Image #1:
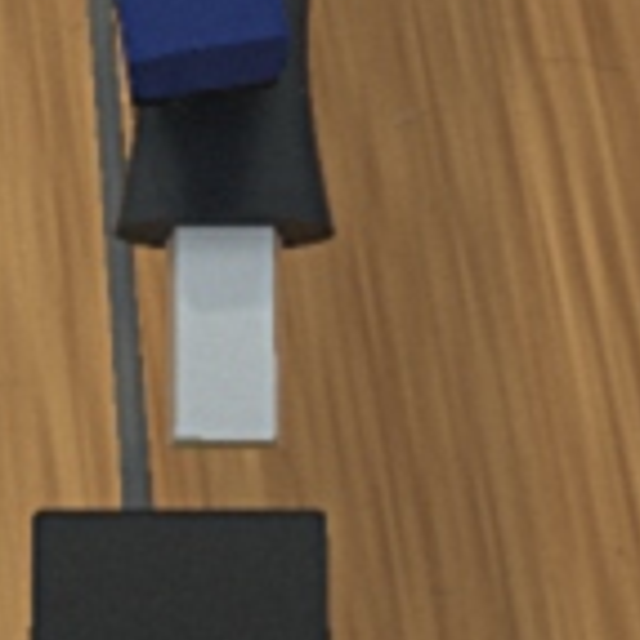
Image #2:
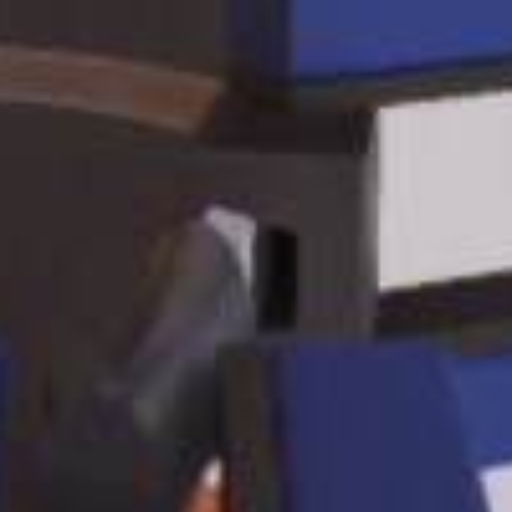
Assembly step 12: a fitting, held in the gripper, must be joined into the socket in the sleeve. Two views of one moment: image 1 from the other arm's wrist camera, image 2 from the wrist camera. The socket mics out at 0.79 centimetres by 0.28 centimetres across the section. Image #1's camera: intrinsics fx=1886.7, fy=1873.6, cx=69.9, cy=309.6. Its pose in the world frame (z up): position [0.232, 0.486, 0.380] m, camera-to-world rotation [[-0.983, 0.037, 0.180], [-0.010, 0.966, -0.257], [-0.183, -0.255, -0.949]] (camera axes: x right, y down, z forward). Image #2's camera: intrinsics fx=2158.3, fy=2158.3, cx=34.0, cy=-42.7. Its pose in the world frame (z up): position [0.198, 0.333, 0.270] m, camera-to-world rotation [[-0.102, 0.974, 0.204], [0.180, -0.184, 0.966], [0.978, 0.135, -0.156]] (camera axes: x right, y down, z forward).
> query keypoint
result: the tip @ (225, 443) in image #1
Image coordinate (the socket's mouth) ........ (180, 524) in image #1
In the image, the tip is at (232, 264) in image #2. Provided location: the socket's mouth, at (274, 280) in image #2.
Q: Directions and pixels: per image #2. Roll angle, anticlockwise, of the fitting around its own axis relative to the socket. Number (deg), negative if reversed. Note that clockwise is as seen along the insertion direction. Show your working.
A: Across its tip, its midline runs from (212, 263) to (252, 266)
Matched to the socket, that would run from (212, 263) to (252, 266)
So it's rolled about 0°
Answer: 0
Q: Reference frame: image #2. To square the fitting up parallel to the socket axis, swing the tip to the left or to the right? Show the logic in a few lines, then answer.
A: Tip at (232, 264)
30 mm back along its center line: (142, 451)
If it were straight, that would be at (164, 456)
The difference has a component of 22.5 px to the left
At about 20.24 px/mm, that's 22.5 / 20.24 = 1.1 mm
Its tail end leans asin(1.1 / 30) = 2° that way, so its tip points to the right
Answer: Left
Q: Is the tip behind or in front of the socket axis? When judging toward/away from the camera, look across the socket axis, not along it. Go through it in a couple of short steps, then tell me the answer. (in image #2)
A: Image #2: tip at (232, 264), socket at (274, 280)
Image #1: tip at (225, 443), socket at (180, 524)
Let g be the gap along the axis, d the offset away from image #2's camera, and s the offset to the right in image #2
s ≈ -2.8 mm
In image #2 it looks -0.2 mm out along the axis: 0.34 g + 0.94 d + 0.03 s = -0.2
In image #1 it looks 5.1 mm out along the axis: 0.99 g - 0.05 d + 0.16 s = 5.1
Solving: g = 5.5 mm, d = -2.1 mm
Answer: In front
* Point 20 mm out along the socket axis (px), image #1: (179, 216)
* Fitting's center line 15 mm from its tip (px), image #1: (224, 221)
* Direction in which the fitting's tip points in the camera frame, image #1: [-0.02, 0.95, -0.31]
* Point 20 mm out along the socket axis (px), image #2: (241, 394)
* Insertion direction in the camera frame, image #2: [0.20, -0.18, 0.96]
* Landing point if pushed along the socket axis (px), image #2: (242, 237)
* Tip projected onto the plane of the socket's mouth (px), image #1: (225, 530)
